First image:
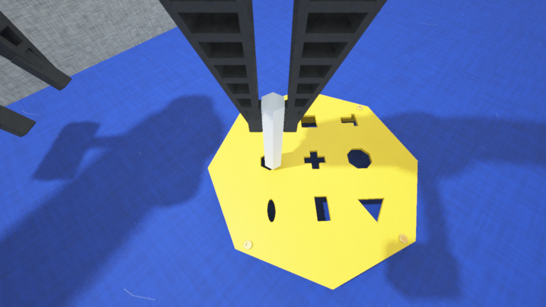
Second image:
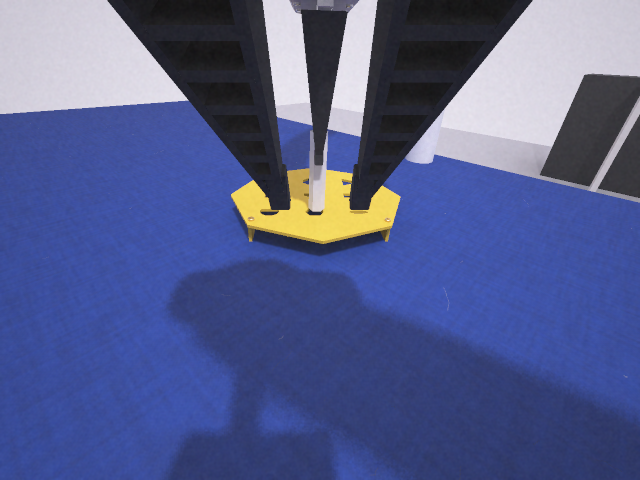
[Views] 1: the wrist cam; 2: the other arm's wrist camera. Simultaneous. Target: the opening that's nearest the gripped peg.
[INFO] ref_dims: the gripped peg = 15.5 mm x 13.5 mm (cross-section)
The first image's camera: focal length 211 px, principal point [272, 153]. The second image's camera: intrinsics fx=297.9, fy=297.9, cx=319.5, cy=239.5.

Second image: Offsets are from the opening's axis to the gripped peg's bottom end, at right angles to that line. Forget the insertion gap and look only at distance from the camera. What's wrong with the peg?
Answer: Too far from the camera.
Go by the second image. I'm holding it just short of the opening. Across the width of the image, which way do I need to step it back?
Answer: To the left.
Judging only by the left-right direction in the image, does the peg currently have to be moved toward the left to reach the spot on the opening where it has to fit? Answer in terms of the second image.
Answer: Yes
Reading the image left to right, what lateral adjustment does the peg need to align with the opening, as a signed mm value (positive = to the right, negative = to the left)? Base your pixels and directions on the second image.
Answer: -2 mm
